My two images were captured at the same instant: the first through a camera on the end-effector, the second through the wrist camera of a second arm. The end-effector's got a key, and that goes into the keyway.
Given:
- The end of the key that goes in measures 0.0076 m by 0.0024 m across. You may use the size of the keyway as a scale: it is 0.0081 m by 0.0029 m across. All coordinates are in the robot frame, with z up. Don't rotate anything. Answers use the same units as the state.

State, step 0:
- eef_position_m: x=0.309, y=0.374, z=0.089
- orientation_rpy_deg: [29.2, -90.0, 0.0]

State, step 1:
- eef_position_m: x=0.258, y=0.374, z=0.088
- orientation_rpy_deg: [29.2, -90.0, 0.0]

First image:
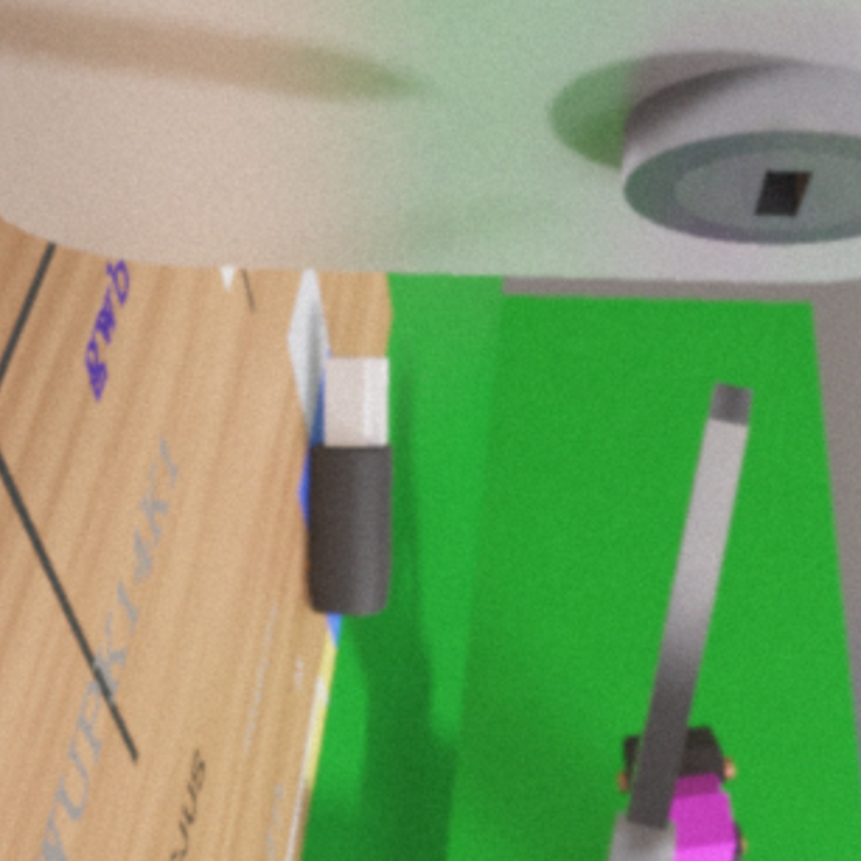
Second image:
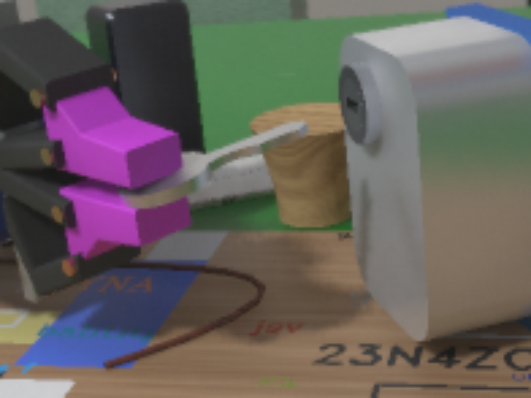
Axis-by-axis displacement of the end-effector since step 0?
x=-0.051, y=0.000, z=-0.001
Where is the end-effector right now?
x=0.258, y=0.374, z=0.088
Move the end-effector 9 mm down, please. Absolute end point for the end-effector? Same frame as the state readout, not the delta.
x=0.258, y=0.374, z=0.079
